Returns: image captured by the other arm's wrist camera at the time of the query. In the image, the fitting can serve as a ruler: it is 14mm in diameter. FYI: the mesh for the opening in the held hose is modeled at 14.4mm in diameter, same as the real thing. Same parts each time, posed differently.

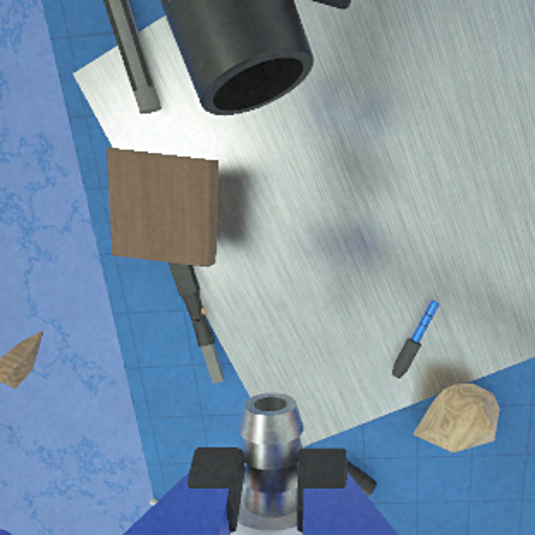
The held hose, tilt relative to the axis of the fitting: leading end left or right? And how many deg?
20 deg right
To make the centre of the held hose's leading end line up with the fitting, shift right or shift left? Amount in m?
0.000 m
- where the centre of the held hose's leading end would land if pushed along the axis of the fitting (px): [271, 420]

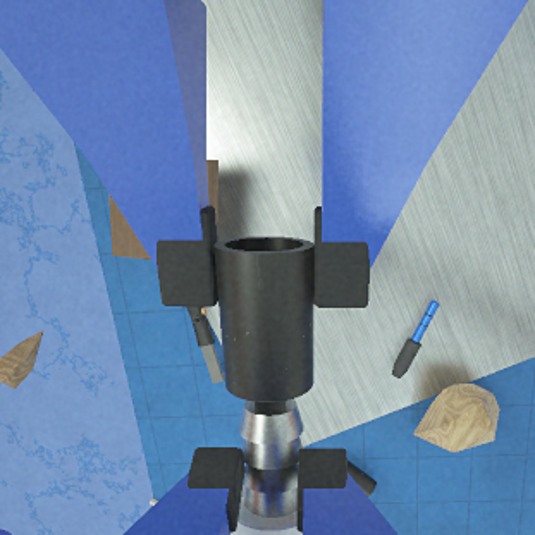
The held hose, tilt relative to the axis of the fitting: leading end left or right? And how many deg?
0 deg
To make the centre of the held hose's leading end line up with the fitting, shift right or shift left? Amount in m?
0.000 m
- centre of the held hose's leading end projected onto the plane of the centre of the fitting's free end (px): [270, 403]

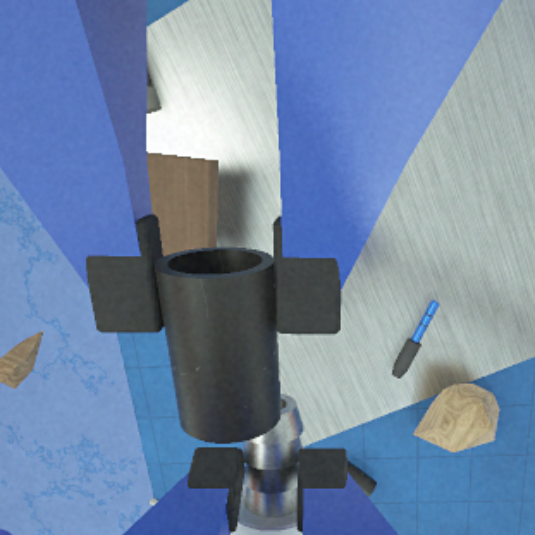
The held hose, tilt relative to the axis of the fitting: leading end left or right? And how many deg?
1 deg right
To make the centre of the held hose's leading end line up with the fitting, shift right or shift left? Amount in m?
0.008 m right
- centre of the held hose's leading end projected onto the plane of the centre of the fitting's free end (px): [233, 440]

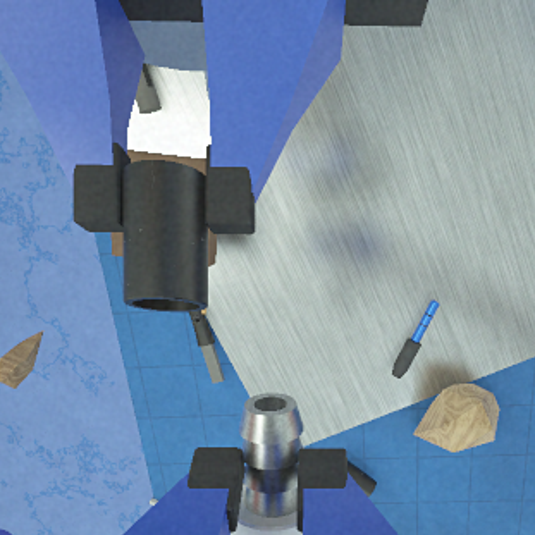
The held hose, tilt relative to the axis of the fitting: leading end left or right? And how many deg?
5 deg left
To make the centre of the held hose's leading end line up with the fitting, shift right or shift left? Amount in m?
0.020 m right
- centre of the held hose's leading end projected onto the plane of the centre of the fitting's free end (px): [175, 374]

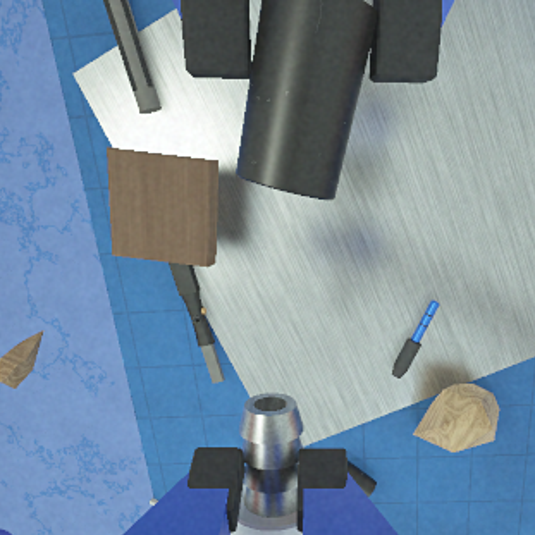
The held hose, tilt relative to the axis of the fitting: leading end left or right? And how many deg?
13 deg left
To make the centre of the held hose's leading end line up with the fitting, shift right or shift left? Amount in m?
0.004 m left
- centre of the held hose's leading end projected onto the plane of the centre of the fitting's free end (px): [289, 398]

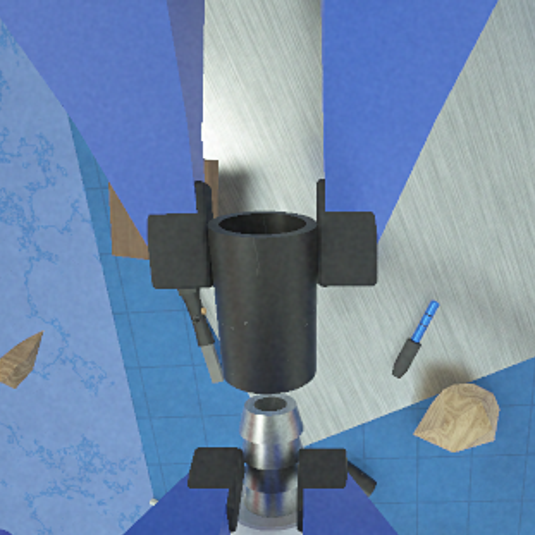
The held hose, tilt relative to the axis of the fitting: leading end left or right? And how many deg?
0 deg
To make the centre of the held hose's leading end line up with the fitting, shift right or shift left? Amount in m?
0.000 m
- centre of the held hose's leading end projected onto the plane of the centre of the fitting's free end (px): [271, 414]

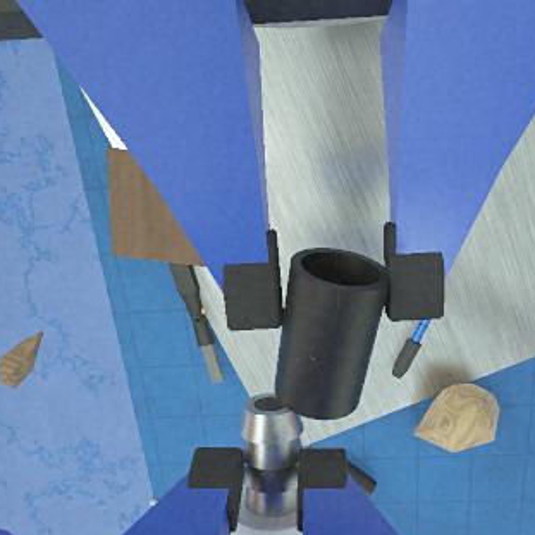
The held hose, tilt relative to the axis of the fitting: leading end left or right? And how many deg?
8 deg left
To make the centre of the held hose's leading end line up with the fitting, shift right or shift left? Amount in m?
0.010 m left
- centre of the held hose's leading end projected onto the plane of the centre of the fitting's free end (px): [316, 403]

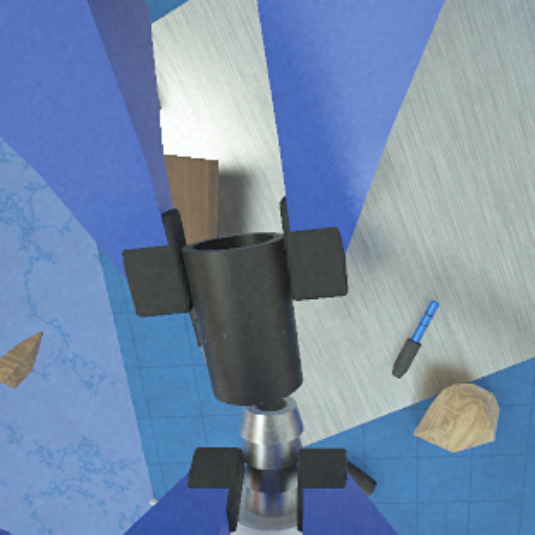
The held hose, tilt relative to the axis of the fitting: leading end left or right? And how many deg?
7 deg right
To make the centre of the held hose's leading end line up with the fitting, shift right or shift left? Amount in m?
0.002 m right
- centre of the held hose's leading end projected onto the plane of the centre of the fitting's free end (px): [259, 411]
